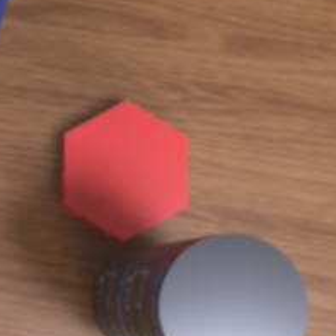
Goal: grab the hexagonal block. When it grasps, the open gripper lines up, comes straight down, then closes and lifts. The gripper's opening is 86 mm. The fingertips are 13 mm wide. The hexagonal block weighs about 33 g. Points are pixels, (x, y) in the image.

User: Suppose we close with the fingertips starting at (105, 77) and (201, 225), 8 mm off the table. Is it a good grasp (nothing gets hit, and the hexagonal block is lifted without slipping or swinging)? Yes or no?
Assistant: Yes
